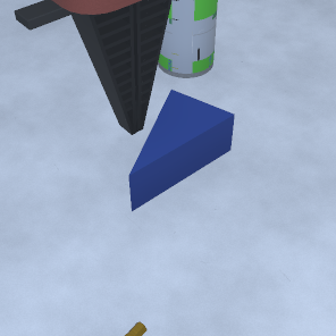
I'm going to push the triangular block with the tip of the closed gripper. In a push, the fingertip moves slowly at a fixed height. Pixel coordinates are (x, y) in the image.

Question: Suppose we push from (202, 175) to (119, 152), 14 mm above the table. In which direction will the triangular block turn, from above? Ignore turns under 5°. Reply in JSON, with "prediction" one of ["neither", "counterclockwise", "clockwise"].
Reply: {"prediction": "clockwise"}
